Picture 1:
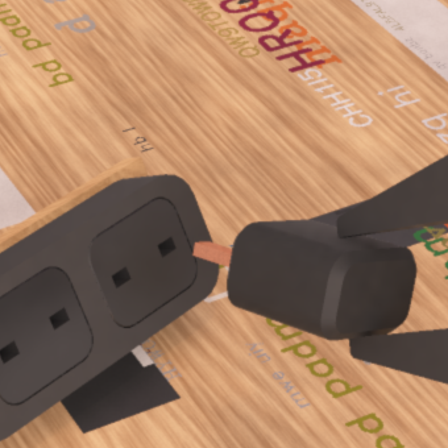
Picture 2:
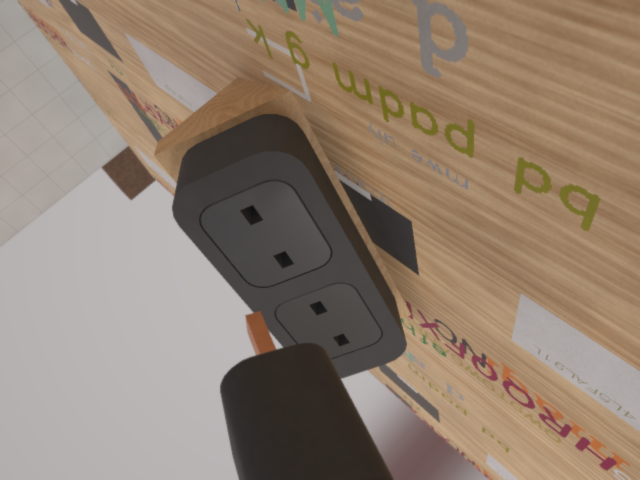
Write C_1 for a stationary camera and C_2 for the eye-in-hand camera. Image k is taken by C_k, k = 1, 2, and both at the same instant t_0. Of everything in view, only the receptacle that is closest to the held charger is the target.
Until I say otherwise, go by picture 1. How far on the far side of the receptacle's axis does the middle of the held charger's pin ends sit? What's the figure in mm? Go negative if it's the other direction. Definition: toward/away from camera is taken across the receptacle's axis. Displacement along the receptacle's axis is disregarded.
-3

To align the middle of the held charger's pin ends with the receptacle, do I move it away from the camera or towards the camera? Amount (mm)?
away, 3 mm

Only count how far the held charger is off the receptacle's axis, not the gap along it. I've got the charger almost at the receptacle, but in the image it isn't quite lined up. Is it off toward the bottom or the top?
top

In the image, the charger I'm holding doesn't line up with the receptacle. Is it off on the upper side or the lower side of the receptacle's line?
upper

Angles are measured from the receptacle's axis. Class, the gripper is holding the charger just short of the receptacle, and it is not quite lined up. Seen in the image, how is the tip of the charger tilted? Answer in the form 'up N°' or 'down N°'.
up 16°

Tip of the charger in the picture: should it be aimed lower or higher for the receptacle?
lower

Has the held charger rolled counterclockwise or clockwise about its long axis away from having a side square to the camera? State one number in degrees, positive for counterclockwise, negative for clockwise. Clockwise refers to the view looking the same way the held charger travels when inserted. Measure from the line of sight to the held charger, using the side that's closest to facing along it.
+14

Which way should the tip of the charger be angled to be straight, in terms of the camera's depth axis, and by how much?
Away from the camera, 6°

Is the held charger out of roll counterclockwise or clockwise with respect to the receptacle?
clockwise

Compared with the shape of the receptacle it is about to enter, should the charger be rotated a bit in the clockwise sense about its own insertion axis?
No

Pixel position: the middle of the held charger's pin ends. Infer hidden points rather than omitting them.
[224, 246]

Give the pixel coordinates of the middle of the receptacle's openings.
[144, 262]

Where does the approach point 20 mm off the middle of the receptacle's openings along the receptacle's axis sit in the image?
[184, 260]

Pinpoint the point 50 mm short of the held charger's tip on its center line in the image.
[355, 289]

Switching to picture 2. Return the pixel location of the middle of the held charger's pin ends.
[256, 350]

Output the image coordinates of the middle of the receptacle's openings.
[268, 238]

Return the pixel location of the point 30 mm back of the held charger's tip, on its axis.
[291, 442]

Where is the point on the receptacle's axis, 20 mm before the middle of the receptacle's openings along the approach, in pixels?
[269, 282]

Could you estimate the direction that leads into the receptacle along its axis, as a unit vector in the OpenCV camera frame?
[-0.08, -0.66, 0.75]

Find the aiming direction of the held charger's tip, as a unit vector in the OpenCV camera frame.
[-0.36, -0.53, 0.77]

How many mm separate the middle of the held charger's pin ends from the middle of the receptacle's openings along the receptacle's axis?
42 mm

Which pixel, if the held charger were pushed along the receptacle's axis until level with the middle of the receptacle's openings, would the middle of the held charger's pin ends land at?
[257, 246]

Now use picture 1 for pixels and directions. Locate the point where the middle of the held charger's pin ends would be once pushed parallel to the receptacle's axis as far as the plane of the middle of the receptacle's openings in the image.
[136, 250]

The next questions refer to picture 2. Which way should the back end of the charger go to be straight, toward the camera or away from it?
Away from the camera, by 7°.
